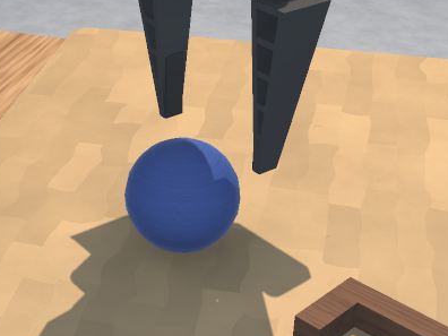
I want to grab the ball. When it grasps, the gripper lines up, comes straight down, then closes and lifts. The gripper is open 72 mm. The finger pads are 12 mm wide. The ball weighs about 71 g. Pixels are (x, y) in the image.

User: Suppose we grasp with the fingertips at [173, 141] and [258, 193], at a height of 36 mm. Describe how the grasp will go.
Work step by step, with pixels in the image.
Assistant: Way in: clear.
The fingers overlap it by 16 mm from their tips.
They meet a corner or a slope.
That's too steep for friction to hold.
Answer: It slips out as the fingers close.
